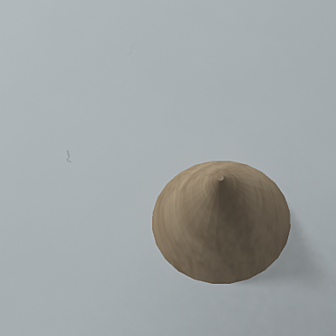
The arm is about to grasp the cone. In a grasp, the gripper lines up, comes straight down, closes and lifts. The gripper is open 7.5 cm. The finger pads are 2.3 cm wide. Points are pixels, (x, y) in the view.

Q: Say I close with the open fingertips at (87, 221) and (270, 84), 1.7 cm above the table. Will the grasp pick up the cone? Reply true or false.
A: false
